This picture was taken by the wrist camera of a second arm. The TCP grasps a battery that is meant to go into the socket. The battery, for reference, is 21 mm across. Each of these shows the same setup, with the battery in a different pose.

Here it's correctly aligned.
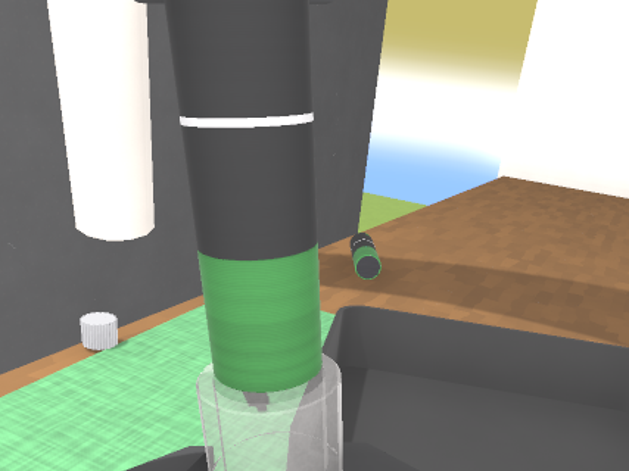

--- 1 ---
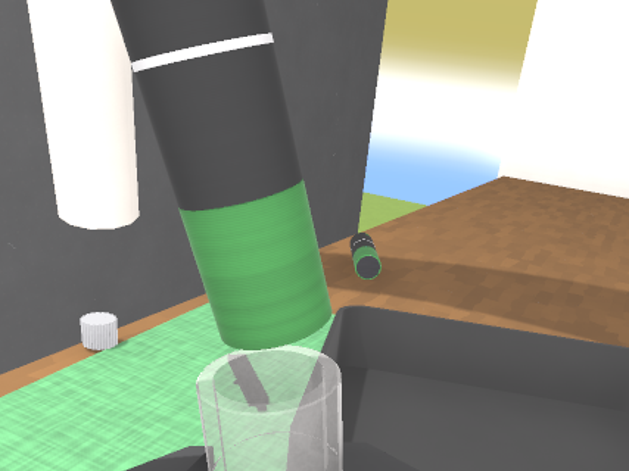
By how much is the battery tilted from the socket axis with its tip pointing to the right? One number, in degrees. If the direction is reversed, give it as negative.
10
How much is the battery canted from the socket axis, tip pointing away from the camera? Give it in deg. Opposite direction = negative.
0
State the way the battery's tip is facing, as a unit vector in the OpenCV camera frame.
[0.19, 0.86, 0.47]

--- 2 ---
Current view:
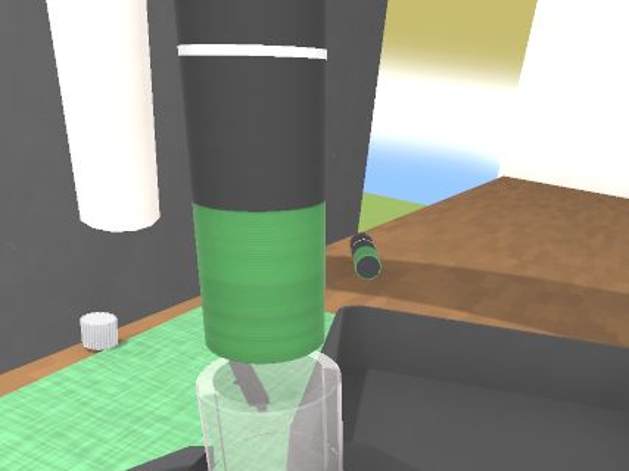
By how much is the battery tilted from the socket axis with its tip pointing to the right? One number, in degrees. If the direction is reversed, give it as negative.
-2
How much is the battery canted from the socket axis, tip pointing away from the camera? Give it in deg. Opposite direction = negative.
0
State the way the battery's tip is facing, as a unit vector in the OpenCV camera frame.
[-0.02, 0.90, 0.44]

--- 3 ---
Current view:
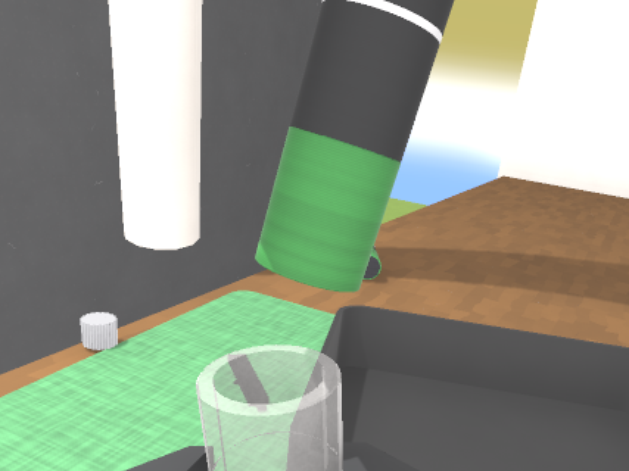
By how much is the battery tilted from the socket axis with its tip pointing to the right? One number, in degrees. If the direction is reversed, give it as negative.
-19
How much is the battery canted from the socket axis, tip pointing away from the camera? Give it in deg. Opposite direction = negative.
-5
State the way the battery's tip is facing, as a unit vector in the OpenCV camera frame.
[-0.30, 0.90, 0.31]

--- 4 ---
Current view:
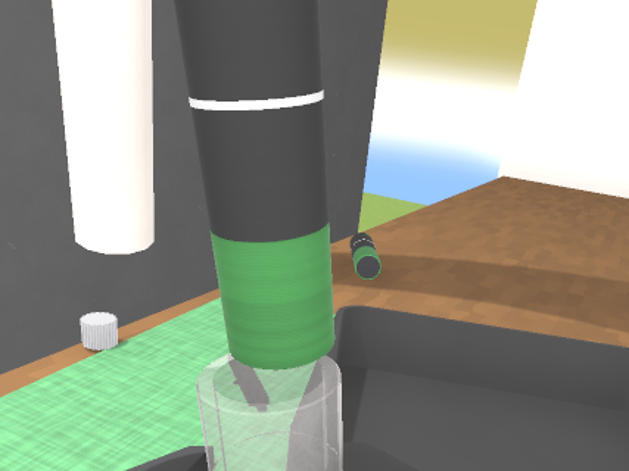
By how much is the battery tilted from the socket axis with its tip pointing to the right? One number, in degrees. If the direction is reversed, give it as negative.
2
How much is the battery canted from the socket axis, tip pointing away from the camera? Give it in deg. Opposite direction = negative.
4
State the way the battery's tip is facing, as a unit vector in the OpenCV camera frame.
[0.04, 0.86, 0.51]

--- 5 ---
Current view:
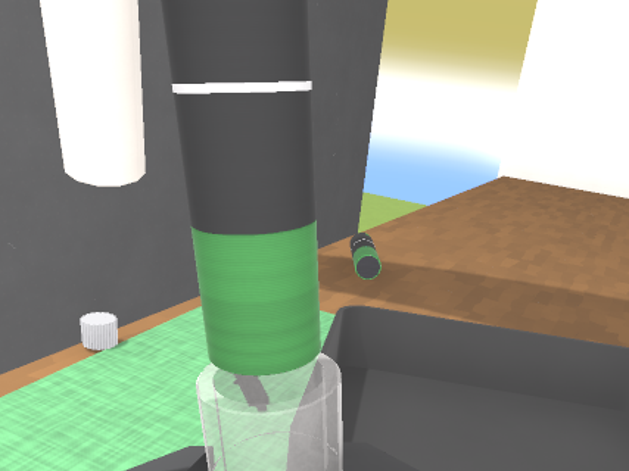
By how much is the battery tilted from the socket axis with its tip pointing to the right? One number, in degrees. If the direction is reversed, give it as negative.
0
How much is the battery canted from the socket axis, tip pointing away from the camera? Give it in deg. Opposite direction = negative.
-1
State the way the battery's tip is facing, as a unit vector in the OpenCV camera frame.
[0.02, 0.90, 0.44]

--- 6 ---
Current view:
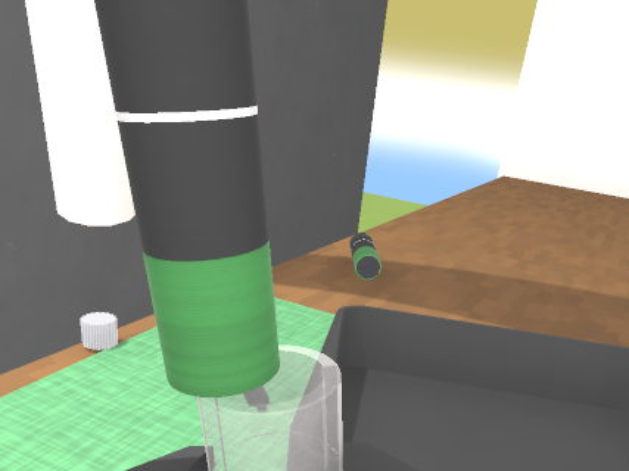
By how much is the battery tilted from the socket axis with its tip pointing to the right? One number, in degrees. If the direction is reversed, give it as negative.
1
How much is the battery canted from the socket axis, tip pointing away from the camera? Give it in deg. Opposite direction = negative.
0
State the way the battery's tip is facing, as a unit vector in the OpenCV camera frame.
[0.03, 0.89, 0.45]
